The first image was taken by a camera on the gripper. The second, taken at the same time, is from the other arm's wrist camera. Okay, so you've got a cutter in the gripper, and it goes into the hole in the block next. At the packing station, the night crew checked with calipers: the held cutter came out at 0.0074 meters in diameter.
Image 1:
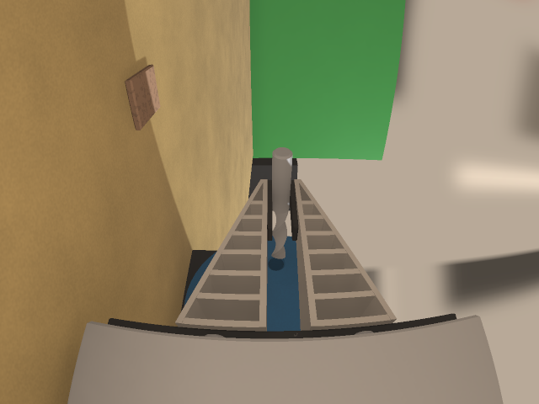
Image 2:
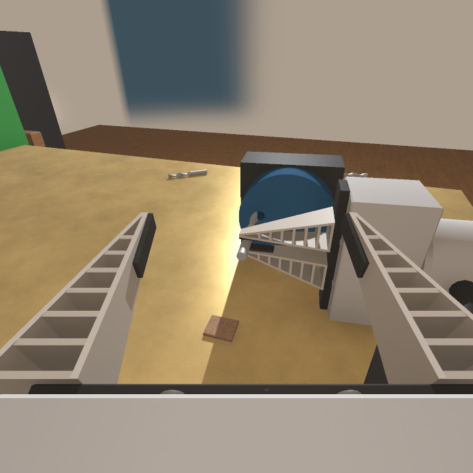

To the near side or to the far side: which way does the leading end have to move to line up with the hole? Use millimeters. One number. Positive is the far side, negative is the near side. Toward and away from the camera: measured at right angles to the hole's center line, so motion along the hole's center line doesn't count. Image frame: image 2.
0
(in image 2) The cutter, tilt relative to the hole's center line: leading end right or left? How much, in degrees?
0 deg
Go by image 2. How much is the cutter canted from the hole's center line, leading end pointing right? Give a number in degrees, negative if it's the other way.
0
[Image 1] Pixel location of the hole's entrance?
(276, 263)
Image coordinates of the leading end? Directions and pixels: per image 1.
(278, 256)
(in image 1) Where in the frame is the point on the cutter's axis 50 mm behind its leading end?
(281, 184)
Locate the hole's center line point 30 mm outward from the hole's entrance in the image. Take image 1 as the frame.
(277, 226)
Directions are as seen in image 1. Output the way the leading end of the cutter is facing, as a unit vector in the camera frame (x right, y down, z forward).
[0.00, 0.71, 0.71]
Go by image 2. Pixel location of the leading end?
(255, 215)
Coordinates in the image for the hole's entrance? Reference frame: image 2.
(259, 216)
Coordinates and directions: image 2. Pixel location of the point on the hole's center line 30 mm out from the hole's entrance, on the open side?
(254, 233)
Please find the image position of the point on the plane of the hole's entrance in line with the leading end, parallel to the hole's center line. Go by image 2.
(255, 214)
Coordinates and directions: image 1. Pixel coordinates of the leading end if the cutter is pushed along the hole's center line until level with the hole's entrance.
(278, 257)
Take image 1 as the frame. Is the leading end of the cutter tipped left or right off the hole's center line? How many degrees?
0 deg
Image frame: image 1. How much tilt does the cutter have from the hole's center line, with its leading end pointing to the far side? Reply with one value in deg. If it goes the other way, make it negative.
0
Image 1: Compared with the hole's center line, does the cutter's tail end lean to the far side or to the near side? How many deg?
0 deg
